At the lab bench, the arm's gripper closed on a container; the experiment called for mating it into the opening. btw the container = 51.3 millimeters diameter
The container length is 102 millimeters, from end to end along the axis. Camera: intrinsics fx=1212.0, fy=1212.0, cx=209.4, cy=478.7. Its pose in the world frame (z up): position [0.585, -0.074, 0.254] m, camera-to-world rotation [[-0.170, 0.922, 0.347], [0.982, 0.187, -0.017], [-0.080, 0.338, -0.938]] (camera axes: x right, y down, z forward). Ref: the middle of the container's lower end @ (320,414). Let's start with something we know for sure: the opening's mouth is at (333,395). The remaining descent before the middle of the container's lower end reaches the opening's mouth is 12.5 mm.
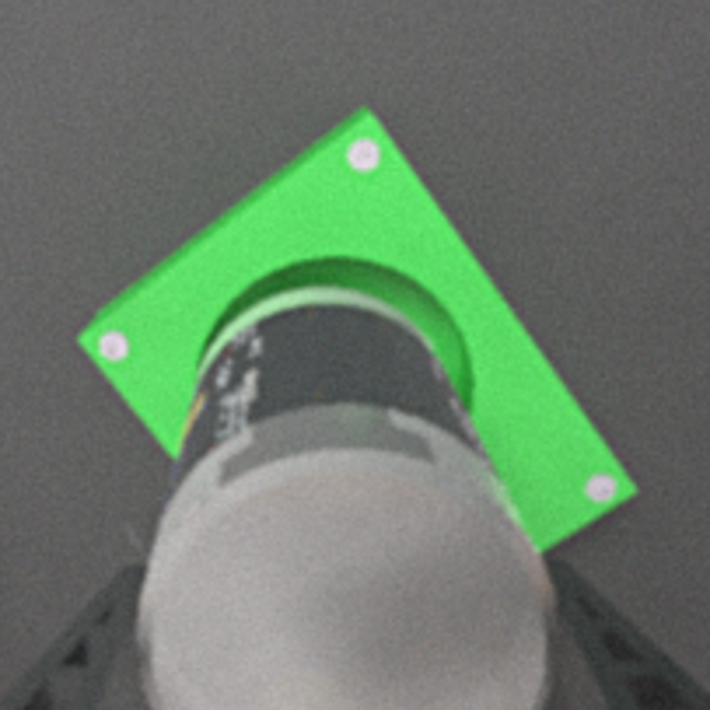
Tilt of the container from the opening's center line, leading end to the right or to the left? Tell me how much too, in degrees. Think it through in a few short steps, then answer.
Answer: Leading end at (320,414)
50 mm back along its center line: (330,503)
If it were straight, that would be at (321,503)
The difference has a component of 8.0 px to the right
At about 6.25 px/mm, that's 8.0 / 6.25 = 1.3 mm
Its rear end leans asin(1.3 / 50) = 1° that way, so its leading end points to the left
Answer: left, 1°

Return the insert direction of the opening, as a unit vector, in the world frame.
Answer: [0.00, 0.00, -1.00]

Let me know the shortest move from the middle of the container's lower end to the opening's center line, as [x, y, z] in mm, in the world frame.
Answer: [-0.8, 2.6, 0.0]

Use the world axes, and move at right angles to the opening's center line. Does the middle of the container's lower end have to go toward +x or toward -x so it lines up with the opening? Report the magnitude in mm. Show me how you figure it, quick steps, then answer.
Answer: Move to the right ≈ 2.7 mm, along [-0.24, 0.97, 0.00]
Move away from the viewer ≈ -0.2 mm, along [0.97, 0.24, 0.00]
x: 2.7 × -0.24 + -0.2 × 0.97 = -0.8 mm
Answer: -x, 0.8 mm

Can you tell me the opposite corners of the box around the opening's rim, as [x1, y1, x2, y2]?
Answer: [194, 255, 474, 525]

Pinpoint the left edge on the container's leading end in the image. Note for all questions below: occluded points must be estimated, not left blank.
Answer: (202,419)

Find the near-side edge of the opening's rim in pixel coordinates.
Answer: (328,255)

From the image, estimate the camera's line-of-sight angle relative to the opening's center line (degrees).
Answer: 16°

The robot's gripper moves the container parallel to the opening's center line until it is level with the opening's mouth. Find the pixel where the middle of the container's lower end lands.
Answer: (320,397)

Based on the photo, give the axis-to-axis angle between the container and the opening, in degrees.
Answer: 1°
